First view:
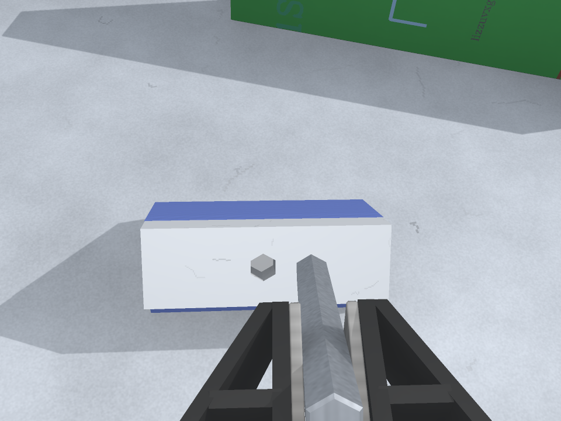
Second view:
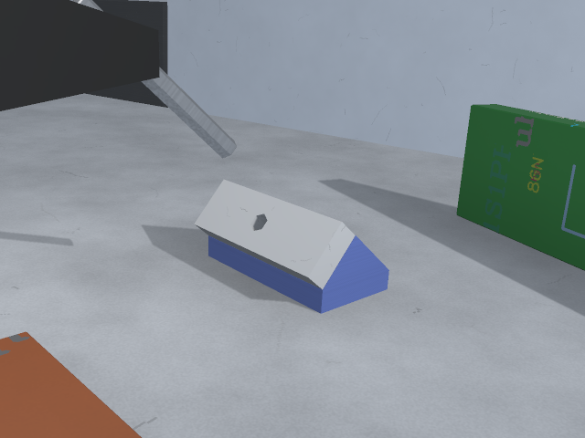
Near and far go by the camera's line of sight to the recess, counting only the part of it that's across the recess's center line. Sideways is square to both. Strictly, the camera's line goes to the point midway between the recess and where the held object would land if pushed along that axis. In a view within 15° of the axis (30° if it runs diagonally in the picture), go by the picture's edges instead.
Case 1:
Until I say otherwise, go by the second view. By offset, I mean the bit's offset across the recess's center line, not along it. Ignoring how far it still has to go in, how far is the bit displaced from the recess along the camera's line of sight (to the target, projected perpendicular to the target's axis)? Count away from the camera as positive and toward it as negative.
-5 mm

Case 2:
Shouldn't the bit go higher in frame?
No

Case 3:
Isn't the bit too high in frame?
Yes

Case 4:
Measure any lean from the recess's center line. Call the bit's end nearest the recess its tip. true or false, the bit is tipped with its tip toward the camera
true

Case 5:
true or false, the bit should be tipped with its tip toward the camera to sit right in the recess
false

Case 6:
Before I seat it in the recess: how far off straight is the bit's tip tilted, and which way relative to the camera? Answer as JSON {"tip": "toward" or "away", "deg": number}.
{"tip": "toward", "deg": 5.9}
